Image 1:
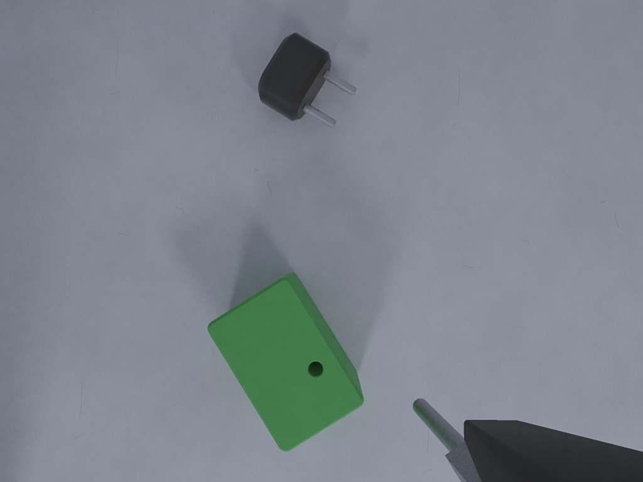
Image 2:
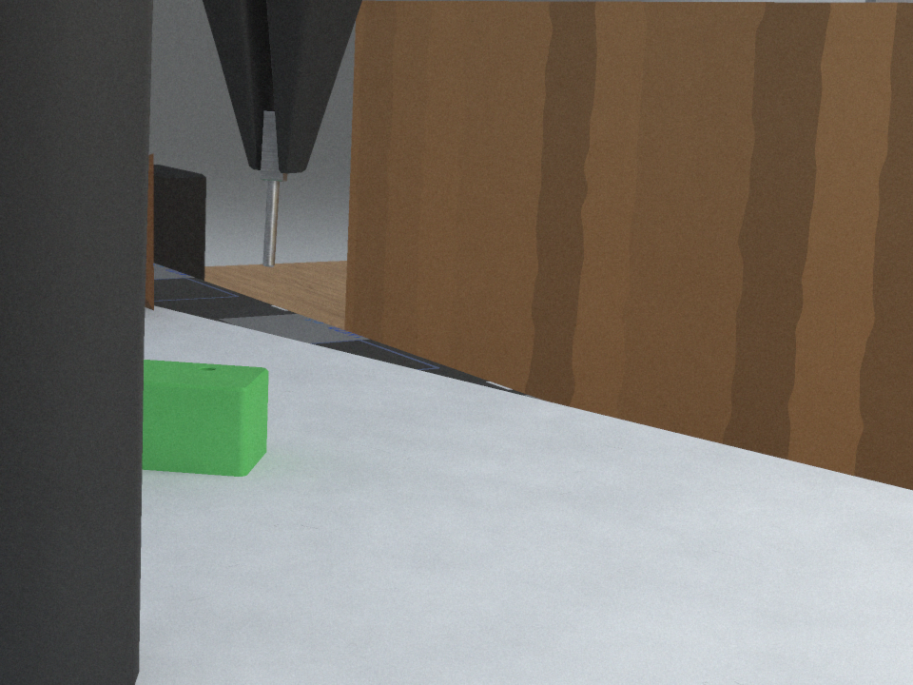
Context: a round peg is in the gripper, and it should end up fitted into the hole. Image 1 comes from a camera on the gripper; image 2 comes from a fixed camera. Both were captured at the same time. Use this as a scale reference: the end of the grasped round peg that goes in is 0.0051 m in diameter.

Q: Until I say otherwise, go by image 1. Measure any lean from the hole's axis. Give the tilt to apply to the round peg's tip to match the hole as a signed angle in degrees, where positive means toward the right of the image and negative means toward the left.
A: +6°

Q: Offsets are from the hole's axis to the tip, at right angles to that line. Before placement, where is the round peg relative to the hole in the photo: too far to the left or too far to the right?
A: It's too far to the right.

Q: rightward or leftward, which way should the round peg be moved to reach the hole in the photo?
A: leftward
